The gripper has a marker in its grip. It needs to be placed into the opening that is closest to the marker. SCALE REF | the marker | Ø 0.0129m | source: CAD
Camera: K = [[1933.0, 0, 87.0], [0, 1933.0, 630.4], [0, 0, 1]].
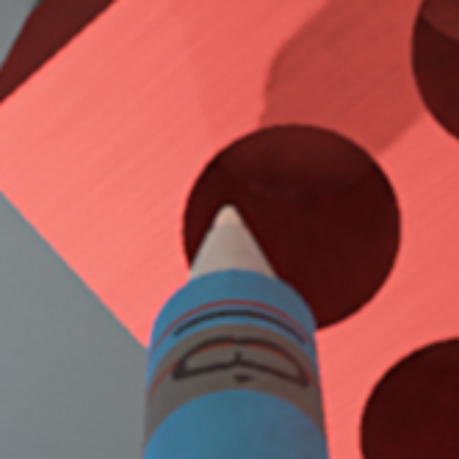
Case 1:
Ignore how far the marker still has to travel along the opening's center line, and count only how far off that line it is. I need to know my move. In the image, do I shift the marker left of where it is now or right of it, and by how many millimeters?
Right of it, 5.7 mm
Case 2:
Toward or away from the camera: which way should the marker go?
Away from the camera
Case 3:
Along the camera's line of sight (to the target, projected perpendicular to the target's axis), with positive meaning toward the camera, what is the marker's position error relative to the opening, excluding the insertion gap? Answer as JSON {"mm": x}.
{"mm": 2.1}
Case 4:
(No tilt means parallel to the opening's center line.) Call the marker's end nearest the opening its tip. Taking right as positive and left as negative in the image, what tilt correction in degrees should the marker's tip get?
4°
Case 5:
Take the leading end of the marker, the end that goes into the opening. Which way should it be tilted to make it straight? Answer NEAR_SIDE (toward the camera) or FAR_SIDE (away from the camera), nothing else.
FAR_SIDE
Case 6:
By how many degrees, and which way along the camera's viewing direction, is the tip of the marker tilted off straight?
2° toward the camera
